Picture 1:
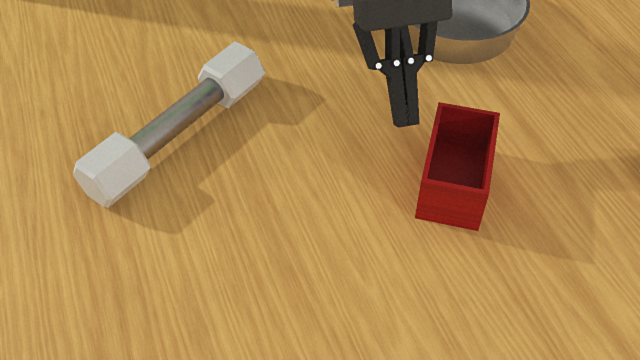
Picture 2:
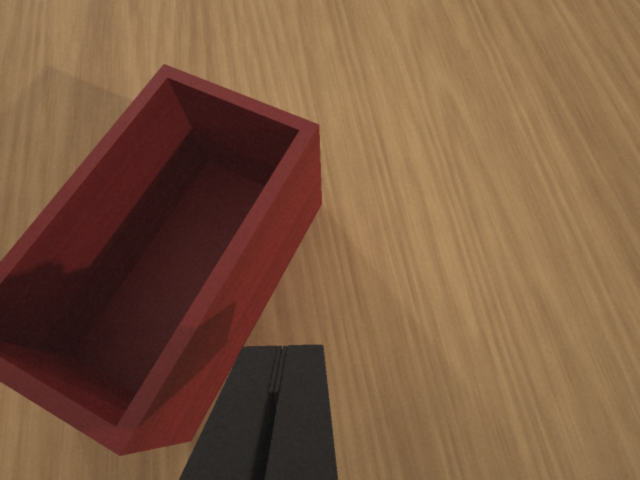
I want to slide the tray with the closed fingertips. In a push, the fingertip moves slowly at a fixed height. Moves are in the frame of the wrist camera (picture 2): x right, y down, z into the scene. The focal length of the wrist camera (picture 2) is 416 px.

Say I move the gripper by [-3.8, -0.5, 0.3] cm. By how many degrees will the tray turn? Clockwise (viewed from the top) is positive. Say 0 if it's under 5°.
25

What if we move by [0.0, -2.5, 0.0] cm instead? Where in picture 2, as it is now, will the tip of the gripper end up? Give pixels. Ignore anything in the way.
[284, 267]

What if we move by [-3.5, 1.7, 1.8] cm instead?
[160, 419]

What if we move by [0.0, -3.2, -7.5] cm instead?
[140, 214]

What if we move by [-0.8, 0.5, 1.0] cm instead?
[254, 382]
